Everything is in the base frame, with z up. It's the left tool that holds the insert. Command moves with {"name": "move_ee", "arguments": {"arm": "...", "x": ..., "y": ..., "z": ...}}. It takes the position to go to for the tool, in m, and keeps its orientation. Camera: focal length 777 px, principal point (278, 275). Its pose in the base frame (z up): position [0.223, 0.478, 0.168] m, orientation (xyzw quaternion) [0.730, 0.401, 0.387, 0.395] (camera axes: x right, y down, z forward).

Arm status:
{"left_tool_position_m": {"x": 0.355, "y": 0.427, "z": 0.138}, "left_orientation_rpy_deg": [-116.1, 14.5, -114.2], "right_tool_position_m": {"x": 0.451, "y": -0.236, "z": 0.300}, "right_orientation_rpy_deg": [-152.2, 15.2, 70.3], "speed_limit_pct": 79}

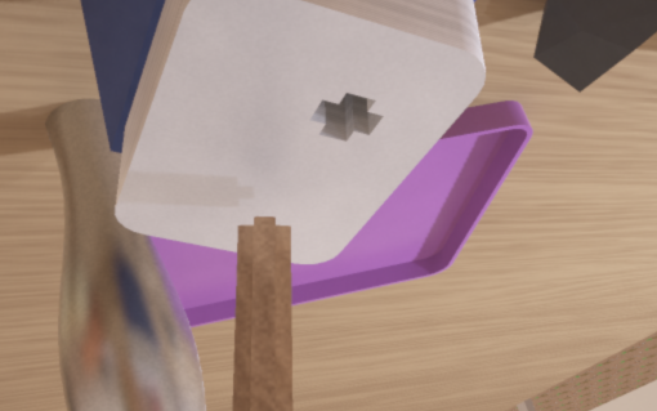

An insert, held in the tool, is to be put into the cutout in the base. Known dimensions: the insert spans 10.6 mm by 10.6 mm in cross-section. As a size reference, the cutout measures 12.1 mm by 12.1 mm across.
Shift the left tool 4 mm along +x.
{"name": "move_ee", "arguments": {"arm": "left", "x": 0.359, "y": 0.427, "z": 0.138}}

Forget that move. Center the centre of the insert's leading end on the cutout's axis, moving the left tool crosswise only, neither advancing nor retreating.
{"name": "move_ee", "arguments": {"arm": "left", "x": 0.339, "y": 0.450, "z": 0.140}}

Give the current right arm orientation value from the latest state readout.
[-152.2, 15.2, 70.3]
